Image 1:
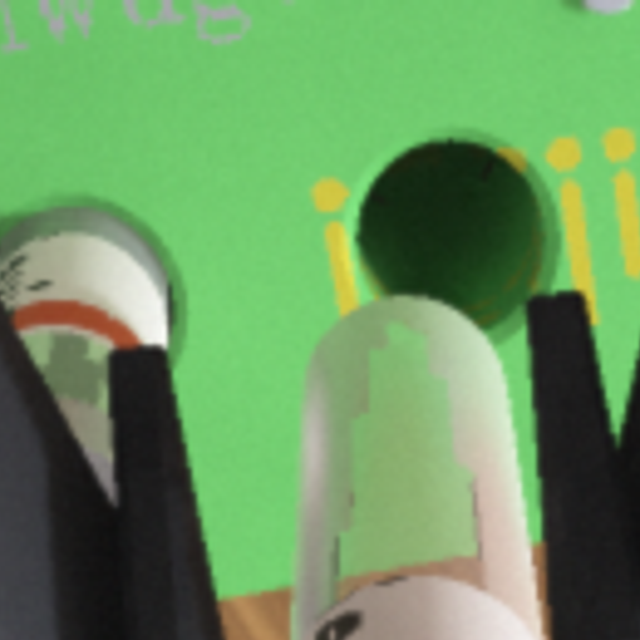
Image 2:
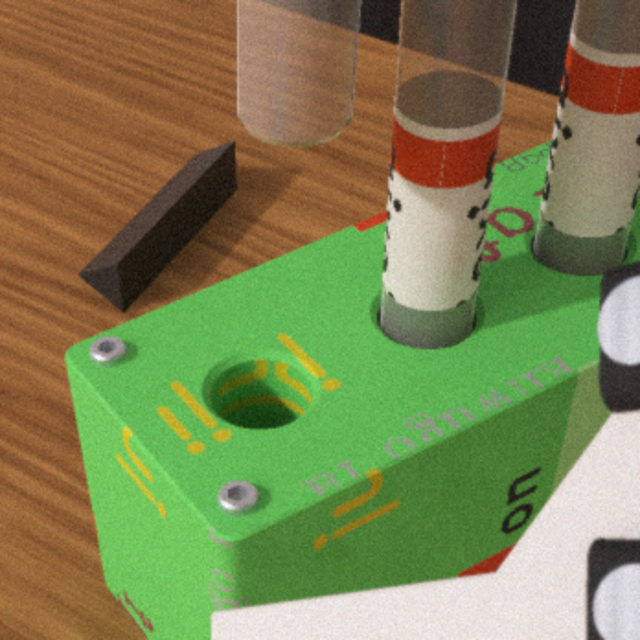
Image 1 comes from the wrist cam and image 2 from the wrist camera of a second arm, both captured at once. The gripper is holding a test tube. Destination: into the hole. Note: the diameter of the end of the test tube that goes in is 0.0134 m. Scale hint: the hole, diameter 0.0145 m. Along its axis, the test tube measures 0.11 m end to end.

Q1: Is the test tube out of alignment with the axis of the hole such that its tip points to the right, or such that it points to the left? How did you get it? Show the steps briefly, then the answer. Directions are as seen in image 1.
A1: Tip at (404, 398)
30 mm back along its center line: (411, 548)
If it were straight, that would be at (431, 544)
The difference has a component of 20.1 px to the left
At about 17.43 px/mm, that's 20.1 / 17.43 = 1.2 mm
Its rear end leans asin(1.2 / 30) = 2° that way, so its tip points to the right
=> Right

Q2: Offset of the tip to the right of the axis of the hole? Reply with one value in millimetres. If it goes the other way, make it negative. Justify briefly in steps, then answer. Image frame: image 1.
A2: Tip at (404, 398), hole at (451, 243)
Gap along the axis ≈ 38.1 mm
Pushed straight in, it lands at (378, 256)
Its miss has a component of 73.5 px to the left
Scale that way ≈ 13.19 px/mm
Offset = 73.5 / 13.19 = 5.6 mm
=> -5.6

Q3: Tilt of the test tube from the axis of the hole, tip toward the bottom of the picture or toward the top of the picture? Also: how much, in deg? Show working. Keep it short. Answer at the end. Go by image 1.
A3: Tip at (404, 398)
30 mm back along its center line: (411, 548)
If it were straight, that would be at (431, 544)
The difference has a component of 2.9 px toward the bottom of the picture
At about 17.29 px/mm, that's 2.9 / 17.29 = 0.2 mm
Its rear end leans asin(0.2 / 30) = 0° that way
=> 0 degrees
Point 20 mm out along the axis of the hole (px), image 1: (470, 311)
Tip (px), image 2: (294, 119)
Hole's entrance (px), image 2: (260, 388)
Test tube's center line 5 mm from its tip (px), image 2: (296, 77)
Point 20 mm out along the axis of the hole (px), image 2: (257, 267)
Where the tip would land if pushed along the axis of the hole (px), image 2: (294, 372)

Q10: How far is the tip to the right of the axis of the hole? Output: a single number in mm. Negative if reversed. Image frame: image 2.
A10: 4.7

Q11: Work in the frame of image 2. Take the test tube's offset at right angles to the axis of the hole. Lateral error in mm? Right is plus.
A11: 4.7 mm
